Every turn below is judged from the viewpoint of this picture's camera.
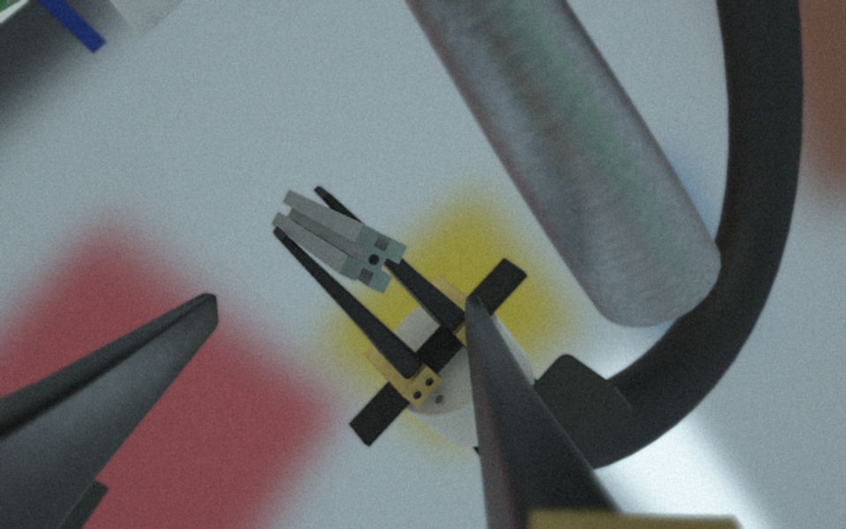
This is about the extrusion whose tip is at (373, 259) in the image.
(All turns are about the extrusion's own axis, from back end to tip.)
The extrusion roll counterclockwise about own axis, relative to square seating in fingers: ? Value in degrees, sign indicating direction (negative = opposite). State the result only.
18

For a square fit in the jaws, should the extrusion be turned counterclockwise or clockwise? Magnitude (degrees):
clockwise, 18°
